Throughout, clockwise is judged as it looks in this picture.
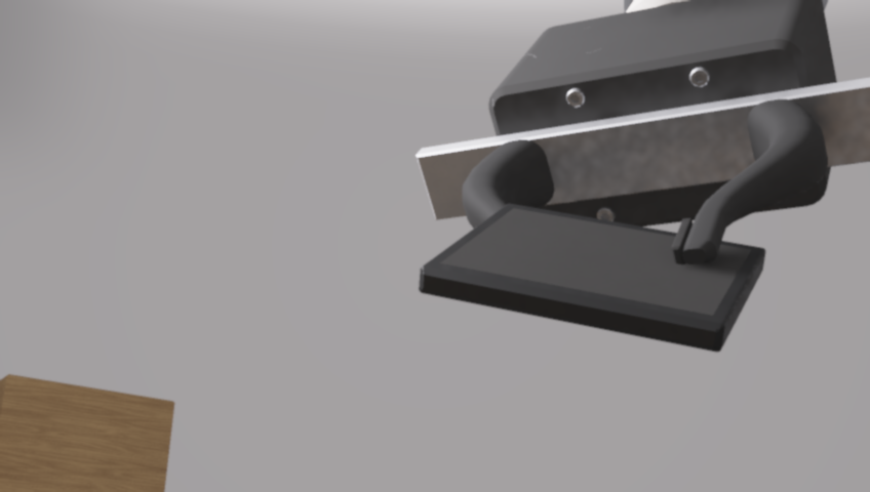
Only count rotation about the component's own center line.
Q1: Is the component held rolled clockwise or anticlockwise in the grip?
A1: clockwise
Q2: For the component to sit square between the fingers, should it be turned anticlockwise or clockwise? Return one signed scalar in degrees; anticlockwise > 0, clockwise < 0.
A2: +17
